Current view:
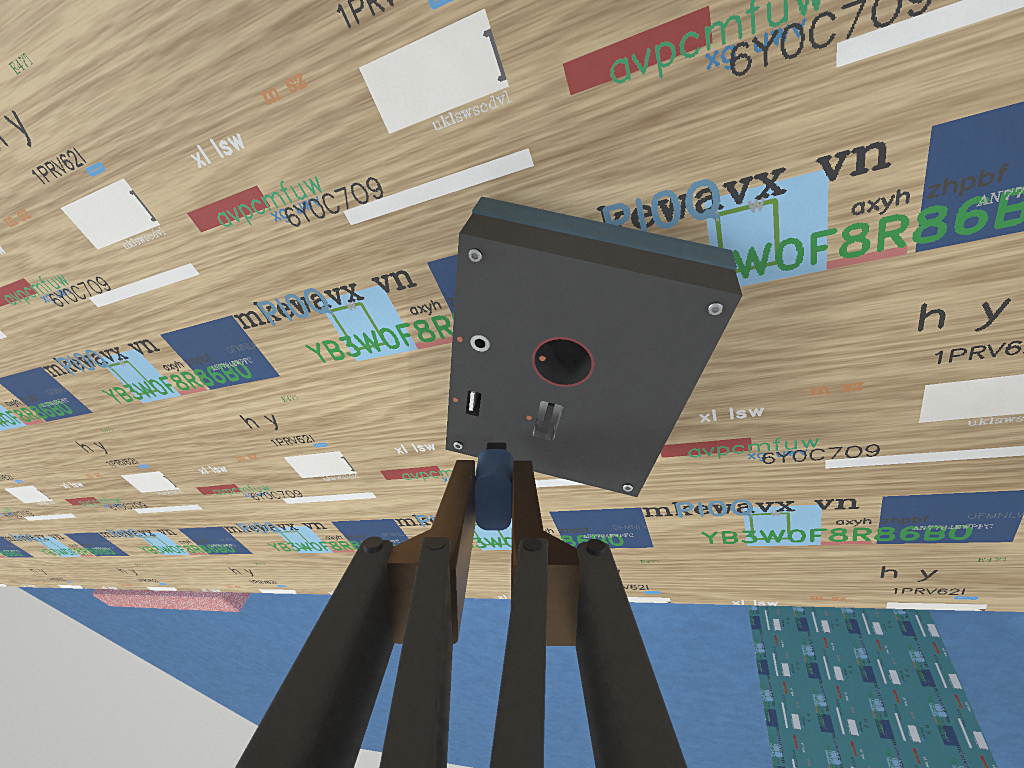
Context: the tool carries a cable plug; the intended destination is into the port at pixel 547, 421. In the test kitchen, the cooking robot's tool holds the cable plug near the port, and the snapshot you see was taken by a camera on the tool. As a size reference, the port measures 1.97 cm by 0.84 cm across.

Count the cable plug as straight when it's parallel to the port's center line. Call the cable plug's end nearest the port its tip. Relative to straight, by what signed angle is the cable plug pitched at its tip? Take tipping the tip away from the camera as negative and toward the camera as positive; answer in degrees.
-25°

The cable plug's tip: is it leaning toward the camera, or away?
away

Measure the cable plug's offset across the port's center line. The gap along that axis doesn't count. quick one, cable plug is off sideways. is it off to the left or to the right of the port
to the left

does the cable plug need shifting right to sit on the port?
yes

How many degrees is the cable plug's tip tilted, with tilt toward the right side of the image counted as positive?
-6°

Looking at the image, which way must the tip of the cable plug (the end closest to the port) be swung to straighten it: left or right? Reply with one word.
right

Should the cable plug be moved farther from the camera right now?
No

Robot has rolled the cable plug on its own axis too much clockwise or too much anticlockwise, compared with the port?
anticlockwise
